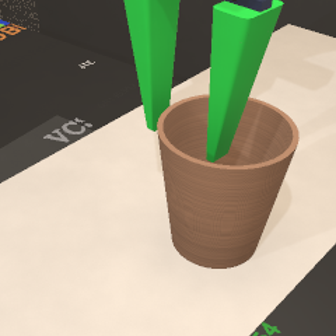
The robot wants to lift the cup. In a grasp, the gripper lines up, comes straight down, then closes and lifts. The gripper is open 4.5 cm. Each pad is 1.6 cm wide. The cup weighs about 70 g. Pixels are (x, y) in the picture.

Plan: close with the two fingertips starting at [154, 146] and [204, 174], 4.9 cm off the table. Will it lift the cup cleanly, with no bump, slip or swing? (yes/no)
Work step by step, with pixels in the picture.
Way in: clear.
The fingers overlap it by 4.1 cm from their tips.
Width at the pads: 0.9 cm
Once gripped, the pads press on it about 10° from head-on.
Weight: about 70 g
Center of mass: [219, 190], 3.7 cm horizontally from the middle of where it's gripped
The pads can hold that.
Answer: yes
